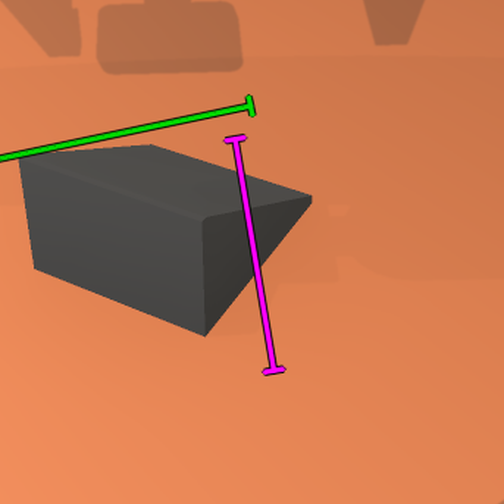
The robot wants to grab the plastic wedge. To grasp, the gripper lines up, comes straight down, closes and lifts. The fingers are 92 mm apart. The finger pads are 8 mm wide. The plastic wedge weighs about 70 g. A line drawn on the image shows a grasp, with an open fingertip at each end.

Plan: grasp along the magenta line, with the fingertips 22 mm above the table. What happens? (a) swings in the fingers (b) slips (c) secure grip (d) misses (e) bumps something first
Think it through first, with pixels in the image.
Open fingertips: (235, 139) and (273, 370)
Way in: clear.
The fingers overlap it by 8 mm from their tips.
They meet a corner or a slope.
That's too steep for friction to hold.
Answer: b
